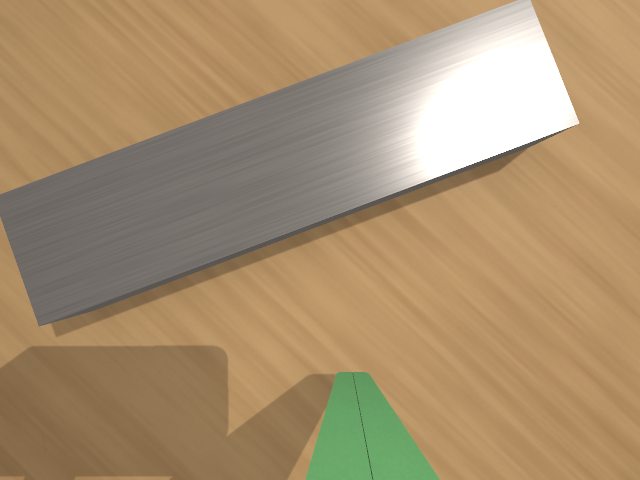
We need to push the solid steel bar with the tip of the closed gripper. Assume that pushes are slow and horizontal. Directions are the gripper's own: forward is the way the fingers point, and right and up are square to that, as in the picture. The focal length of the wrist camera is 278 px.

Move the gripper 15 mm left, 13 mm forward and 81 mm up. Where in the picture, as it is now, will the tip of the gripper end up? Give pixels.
(308, 124)

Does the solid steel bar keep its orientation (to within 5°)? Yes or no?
No
